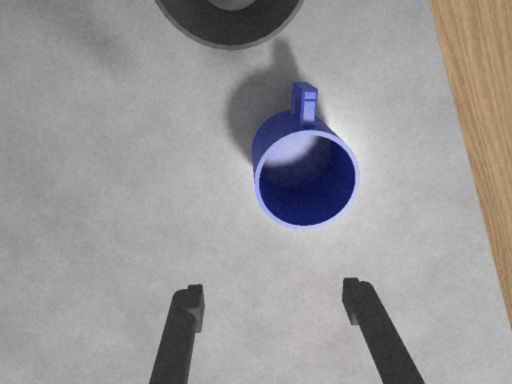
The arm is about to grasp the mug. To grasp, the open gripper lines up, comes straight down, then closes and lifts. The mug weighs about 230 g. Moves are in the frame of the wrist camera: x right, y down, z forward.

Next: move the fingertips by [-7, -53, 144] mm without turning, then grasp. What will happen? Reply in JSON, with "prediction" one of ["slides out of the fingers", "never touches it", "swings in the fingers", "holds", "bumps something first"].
{"prediction": "holds"}
